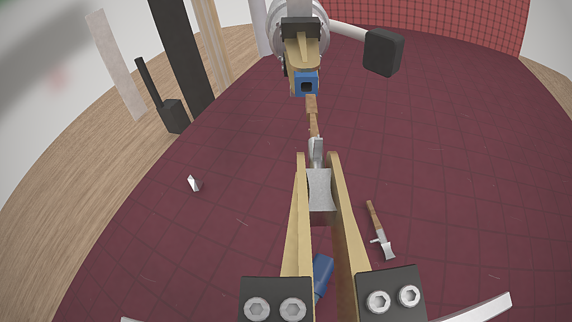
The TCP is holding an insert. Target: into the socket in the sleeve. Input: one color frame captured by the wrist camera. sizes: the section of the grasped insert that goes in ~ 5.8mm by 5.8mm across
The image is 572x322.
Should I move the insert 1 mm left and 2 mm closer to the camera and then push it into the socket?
Yes. It's already straight, so go ahead.
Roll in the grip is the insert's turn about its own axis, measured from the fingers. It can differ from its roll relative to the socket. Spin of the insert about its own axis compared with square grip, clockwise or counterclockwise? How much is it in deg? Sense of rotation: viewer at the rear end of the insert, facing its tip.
Hard to tell from this view: probably between 11° clockwise and 18° counterclockwise. I'd look again from closer, or from another side.
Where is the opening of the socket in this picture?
(306, 87)
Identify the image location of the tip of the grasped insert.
(310, 97)
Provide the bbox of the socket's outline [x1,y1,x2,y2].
[301, 82, 311, 91]
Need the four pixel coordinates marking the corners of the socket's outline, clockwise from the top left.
(301, 82), (311, 82), (311, 91), (301, 91)
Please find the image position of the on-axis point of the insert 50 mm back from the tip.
(316, 162)
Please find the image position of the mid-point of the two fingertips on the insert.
(314, 159)
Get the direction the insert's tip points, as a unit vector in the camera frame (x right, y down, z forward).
[0.03, -0.73, 0.68]
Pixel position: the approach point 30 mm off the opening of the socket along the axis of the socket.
(310, 115)
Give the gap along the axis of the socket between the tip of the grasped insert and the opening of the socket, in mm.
10 mm
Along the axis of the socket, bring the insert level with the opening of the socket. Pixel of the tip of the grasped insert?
(308, 89)
